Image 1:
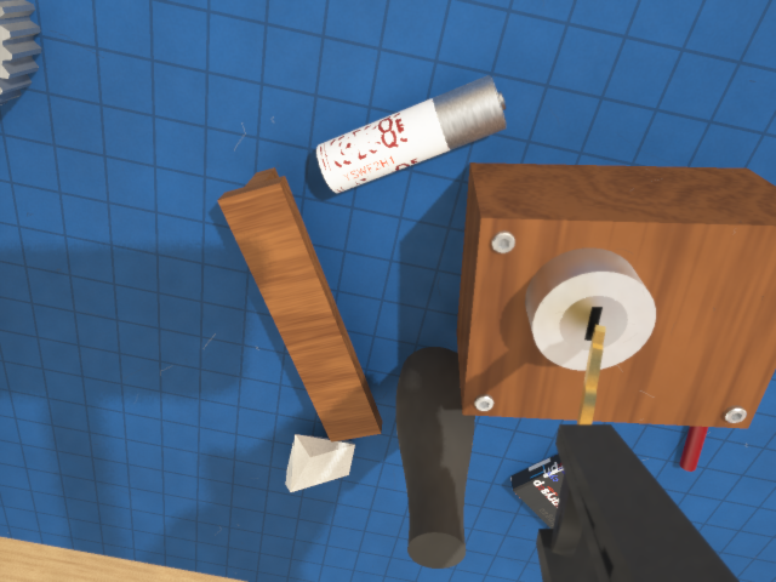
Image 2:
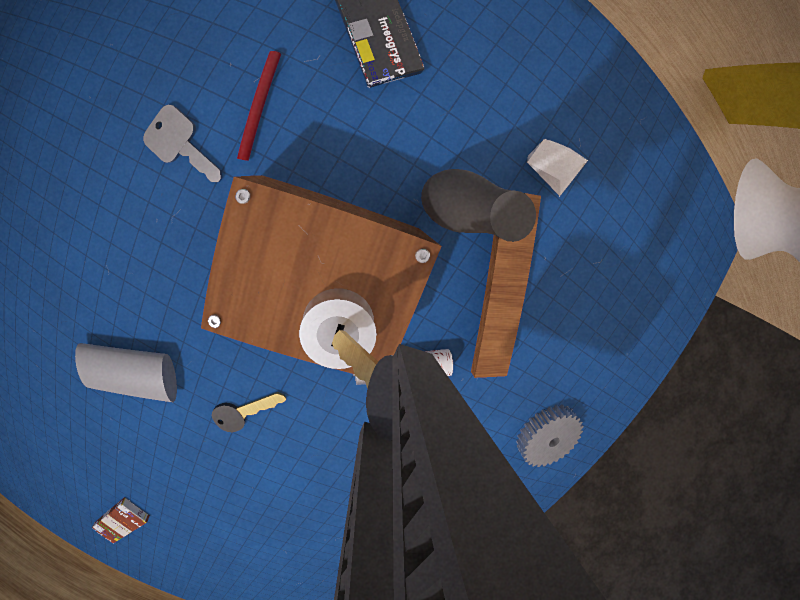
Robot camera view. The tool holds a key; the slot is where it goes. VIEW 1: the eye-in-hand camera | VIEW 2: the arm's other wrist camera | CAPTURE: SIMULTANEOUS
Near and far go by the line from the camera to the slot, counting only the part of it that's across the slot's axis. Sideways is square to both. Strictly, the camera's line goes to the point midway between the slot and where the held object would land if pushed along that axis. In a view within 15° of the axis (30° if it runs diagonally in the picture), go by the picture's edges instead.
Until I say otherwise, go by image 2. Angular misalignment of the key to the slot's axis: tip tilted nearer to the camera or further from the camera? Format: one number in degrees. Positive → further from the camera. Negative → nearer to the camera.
6
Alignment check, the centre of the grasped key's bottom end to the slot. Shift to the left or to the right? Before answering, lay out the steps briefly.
Tip at (335, 339), slot at (337, 335)
Gap along the axis ≈ 2.8 mm
Pushed straight in, it lands at (336, 336)
Its miss has a component of 1.8 px to the left
Scale that way ≈ 2.9 px/mm
Offset = 1.8 / 2.9 = 0.6 mm
So: right
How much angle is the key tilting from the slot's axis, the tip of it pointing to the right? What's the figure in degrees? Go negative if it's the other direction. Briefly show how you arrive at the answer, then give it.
Tip at (335, 339)
30 mm back along its center line: (373, 378)
If it were straight, that would be at (334, 391)
The difference has a component of 39.0 px to the right
At about 3.8 px/mm, that's 39.0 / 3.8 = 10.3 mm
Its back end leans asin(10.3 / 30) = 20° that way, so its tip points to the left
So: -20
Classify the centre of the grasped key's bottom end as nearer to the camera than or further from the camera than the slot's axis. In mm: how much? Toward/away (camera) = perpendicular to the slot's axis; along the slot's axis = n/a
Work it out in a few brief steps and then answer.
Image 2: tip at (335, 339), slot at (337, 335)
Image 1: tip at (599, 329), slot at (593, 323)
Let g be the gap along the axis, d the offset away from image 2's camera, and s the offset to the right in image 2
s ≈ -0.6 mm
In image 2 it looks 1.4 mm out along the axis: 0.44 g + 0.9 d + 0.01 s = 1.4
In image 1 it looks 1.7 mm out along the axis: 0.6 g - 0.78 d - 0.2 s = 1.7
Solving: g = 2.9 mm, d = 0.2 mm
So: 0.2 mm further
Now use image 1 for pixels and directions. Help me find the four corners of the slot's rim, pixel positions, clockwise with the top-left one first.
(591, 306), (602, 306), (594, 340), (584, 340)
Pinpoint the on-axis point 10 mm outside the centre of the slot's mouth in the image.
(605, 350)
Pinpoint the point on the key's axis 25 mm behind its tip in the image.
(585, 418)
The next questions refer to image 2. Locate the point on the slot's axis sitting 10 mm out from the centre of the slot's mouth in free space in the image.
(337, 349)
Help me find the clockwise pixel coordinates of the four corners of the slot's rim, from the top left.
(338, 323), (345, 325), (337, 347), (330, 346)
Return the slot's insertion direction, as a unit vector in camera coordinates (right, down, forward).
[-0.14, -0.35, 0.93]
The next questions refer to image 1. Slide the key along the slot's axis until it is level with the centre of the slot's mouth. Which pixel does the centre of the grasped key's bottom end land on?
(596, 322)
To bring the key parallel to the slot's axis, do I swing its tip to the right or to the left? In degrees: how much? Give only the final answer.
21° left
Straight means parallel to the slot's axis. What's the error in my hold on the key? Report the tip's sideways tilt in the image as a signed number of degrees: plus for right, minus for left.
21°
